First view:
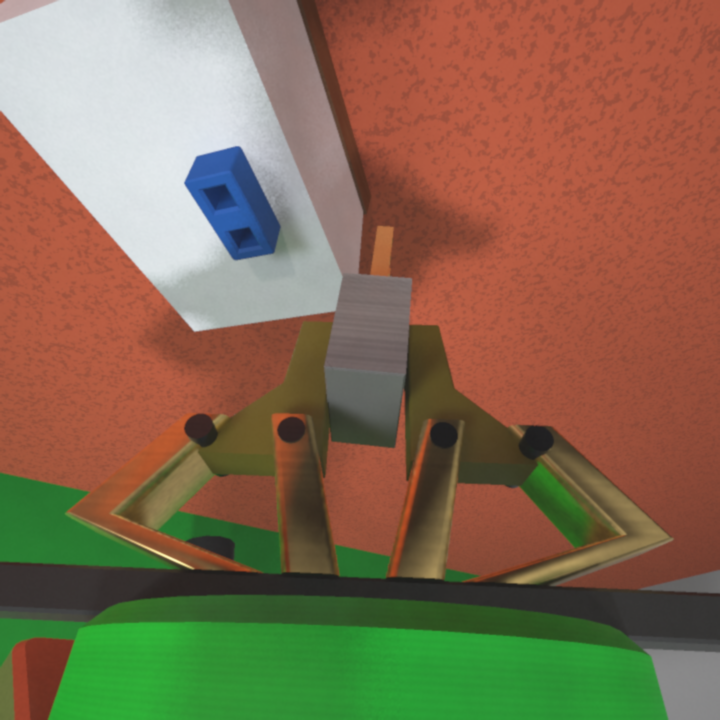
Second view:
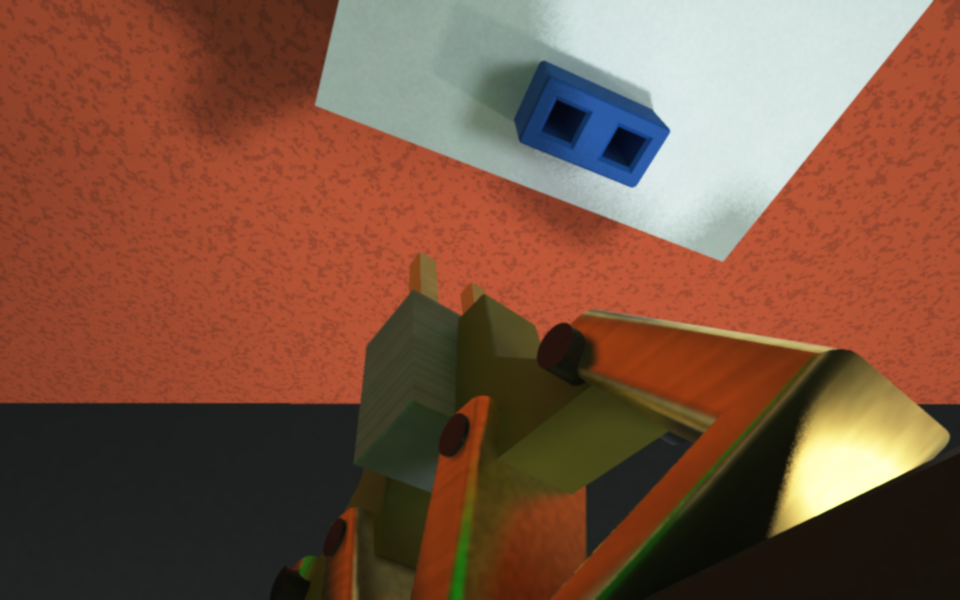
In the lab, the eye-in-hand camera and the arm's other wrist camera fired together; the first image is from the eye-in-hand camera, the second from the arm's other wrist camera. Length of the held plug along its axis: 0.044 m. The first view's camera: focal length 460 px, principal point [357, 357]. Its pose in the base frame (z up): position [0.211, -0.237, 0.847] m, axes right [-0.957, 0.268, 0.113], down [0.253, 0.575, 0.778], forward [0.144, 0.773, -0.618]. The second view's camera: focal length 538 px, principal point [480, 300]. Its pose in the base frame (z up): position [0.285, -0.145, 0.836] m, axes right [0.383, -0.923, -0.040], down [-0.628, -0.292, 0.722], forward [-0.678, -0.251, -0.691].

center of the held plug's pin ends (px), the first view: [383, 253]
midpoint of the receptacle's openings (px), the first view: [232, 221]
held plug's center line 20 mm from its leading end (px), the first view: [376, 314]
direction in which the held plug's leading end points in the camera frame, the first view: [0.12, -0.78, 0.62]
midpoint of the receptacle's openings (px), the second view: [594, 136]
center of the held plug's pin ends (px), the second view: [448, 278]
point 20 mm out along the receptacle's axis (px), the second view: [622, 186]
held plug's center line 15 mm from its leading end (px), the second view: [452, 325]
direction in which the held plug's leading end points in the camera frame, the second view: [-0.10, -0.58, 0.81]
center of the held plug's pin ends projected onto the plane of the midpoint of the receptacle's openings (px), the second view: [448, 265]
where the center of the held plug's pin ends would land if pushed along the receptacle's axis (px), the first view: [384, 241]
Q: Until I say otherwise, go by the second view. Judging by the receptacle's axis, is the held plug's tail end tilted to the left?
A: no
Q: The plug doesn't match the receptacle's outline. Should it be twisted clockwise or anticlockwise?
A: anticlockwise
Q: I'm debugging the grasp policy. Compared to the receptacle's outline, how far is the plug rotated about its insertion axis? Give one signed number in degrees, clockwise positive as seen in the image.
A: 15°
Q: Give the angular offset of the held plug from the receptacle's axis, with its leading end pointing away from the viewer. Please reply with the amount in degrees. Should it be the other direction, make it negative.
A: 0
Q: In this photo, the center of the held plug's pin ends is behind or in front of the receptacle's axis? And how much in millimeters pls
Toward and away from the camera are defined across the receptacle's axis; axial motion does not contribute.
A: 20 mm behind
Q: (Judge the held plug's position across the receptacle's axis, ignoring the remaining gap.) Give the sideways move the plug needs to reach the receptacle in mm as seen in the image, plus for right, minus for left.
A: +31 mm
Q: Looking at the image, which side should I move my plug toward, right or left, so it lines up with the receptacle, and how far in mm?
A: Right, 31 mm
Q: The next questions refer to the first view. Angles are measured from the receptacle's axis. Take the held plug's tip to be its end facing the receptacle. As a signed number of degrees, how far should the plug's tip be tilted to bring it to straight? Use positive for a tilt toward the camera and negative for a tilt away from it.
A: +2°
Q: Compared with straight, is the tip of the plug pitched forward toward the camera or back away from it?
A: The tip is pitched back away from the camera.
